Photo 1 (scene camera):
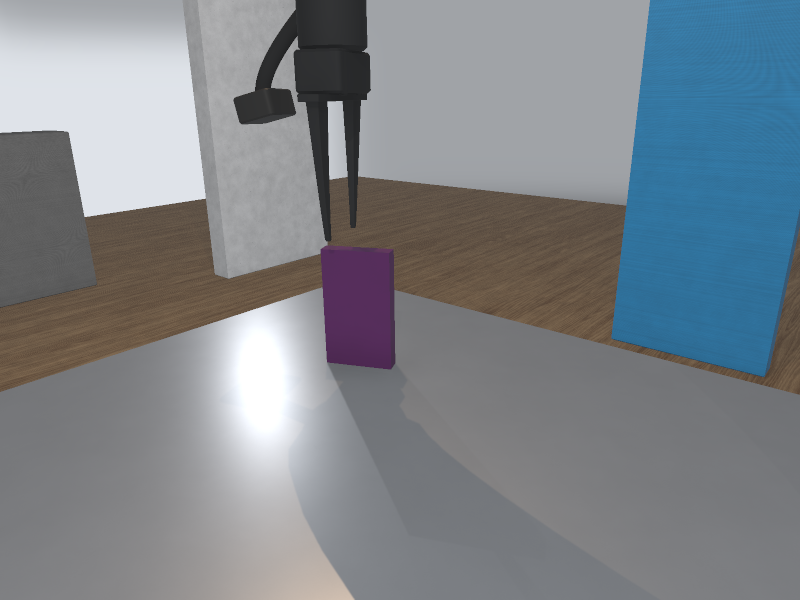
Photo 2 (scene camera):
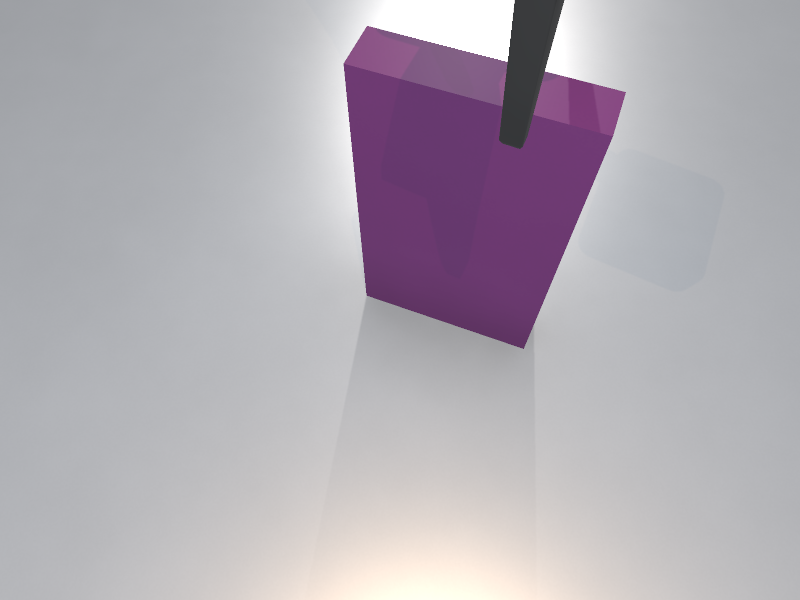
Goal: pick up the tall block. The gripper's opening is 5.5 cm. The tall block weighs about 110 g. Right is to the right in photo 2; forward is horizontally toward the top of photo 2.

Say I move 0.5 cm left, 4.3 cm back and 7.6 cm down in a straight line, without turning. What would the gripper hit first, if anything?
The tall block
